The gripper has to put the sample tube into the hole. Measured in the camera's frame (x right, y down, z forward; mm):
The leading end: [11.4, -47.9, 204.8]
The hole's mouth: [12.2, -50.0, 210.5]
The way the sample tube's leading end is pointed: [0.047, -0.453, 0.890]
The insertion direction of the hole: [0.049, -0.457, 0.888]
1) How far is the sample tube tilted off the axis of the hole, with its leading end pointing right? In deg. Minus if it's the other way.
0
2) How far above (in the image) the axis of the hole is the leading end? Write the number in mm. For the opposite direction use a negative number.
0.7
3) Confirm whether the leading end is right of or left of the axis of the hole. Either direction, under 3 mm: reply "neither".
neither
